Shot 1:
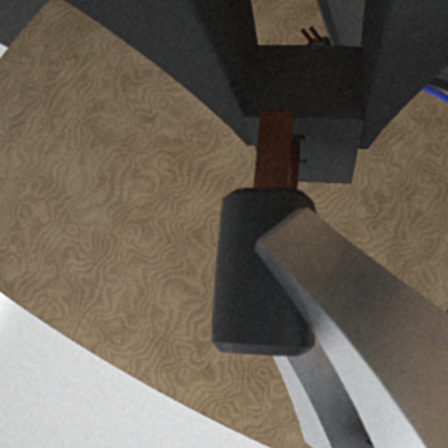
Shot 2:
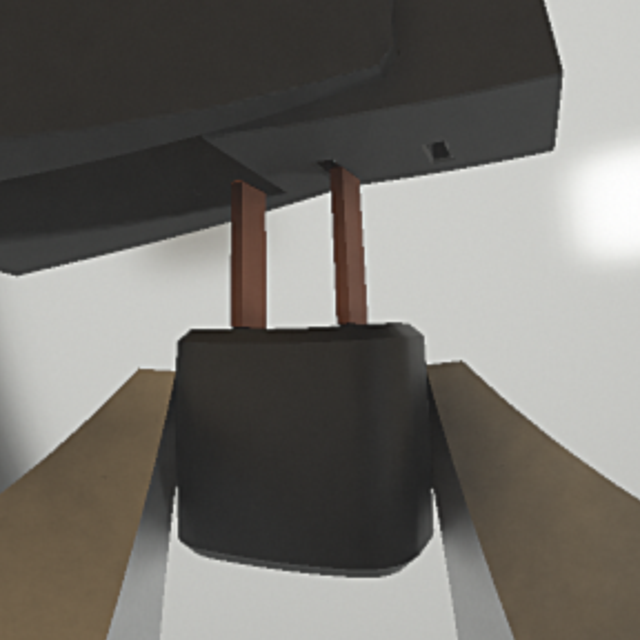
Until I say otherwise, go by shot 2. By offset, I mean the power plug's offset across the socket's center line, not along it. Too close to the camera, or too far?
Too far.

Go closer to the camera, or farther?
Closer.

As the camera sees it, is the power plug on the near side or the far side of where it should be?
the far side

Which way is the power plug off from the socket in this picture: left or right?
left
